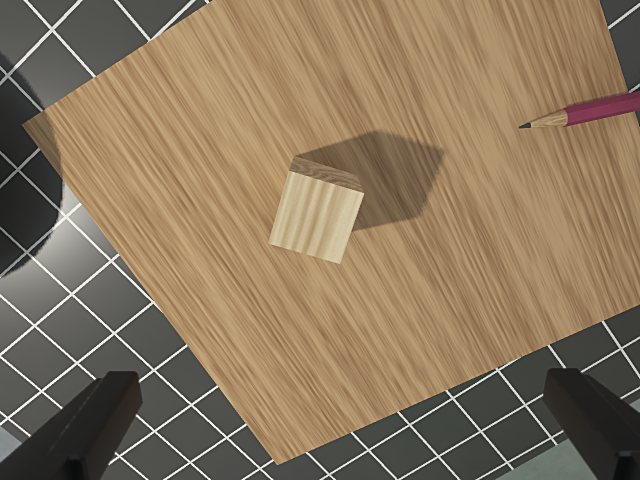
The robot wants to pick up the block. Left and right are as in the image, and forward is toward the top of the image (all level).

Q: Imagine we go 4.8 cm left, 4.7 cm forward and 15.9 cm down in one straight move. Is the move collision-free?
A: Yes.
